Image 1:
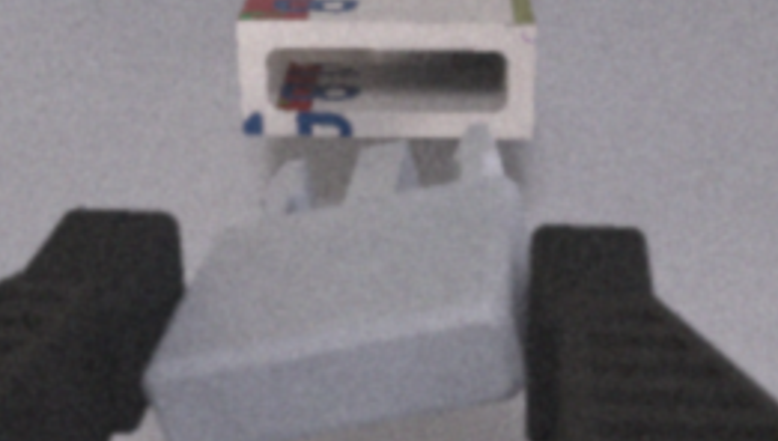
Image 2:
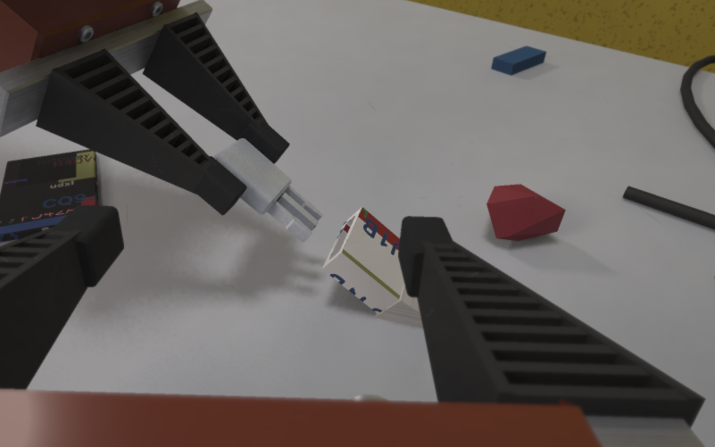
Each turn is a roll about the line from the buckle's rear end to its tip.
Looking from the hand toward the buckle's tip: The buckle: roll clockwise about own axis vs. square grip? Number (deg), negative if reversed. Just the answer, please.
-14
